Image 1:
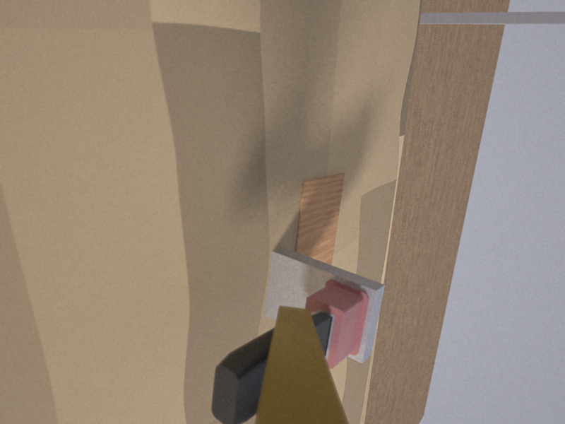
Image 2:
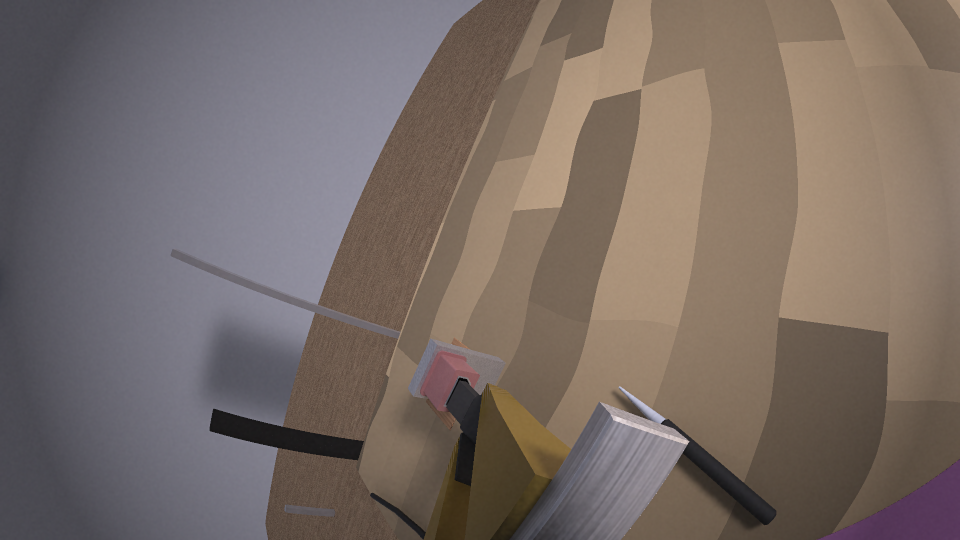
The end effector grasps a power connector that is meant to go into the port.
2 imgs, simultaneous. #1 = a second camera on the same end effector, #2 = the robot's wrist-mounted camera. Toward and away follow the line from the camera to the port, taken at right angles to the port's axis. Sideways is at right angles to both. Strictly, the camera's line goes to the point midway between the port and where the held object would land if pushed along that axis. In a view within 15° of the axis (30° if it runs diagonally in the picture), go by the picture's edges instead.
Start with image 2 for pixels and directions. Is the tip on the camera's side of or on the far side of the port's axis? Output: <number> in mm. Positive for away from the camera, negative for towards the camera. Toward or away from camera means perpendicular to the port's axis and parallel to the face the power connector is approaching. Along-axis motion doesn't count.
0.2

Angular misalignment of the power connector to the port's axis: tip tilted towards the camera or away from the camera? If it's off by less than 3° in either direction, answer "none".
none

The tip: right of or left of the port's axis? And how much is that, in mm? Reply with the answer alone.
0.9 mm left

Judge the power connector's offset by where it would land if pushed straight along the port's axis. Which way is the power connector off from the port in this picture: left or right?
left
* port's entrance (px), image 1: (319, 332)
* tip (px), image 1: (319, 332)
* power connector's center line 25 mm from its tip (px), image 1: (283, 356)
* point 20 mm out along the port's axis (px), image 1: (292, 351)
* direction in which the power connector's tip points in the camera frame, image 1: [0.59, -0.13, 0.80]
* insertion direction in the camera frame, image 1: [0.59, -0.14, 0.80]
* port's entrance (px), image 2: (458, 392)
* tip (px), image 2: (458, 394)
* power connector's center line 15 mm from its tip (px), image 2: (472, 409)
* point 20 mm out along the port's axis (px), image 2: (476, 412)
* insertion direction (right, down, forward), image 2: [-0.52, -0.24, 0.82]
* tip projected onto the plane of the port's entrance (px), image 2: (457, 393)
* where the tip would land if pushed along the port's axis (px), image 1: (320, 331)

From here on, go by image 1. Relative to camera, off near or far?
Near

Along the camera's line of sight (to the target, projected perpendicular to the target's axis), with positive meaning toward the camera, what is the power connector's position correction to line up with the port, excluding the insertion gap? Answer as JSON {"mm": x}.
{"mm": -0.9}
